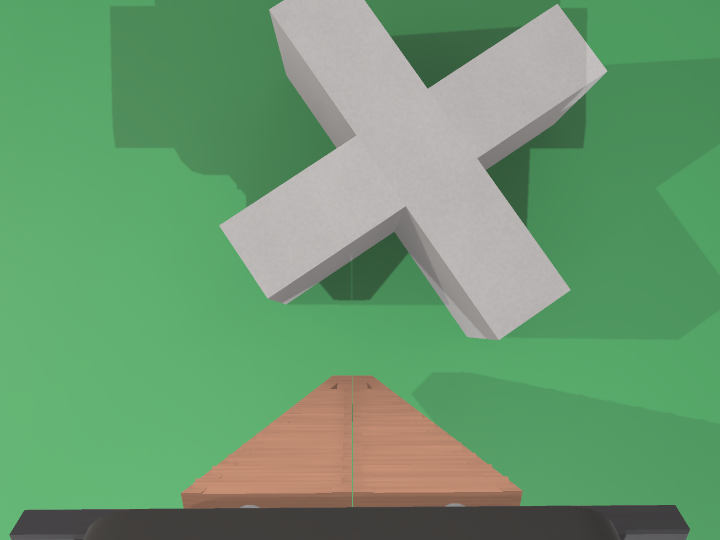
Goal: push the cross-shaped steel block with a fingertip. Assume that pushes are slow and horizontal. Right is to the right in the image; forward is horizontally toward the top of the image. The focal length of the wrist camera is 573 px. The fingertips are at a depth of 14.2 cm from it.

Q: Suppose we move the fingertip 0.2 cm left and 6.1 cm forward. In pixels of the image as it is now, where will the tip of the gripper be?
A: (344, 146)

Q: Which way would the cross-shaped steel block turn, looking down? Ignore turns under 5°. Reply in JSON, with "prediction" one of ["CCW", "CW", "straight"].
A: {"prediction": "CW"}

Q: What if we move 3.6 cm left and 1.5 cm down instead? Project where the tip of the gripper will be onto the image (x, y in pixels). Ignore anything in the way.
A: (219, 381)

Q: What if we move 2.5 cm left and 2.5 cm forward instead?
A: (254, 285)
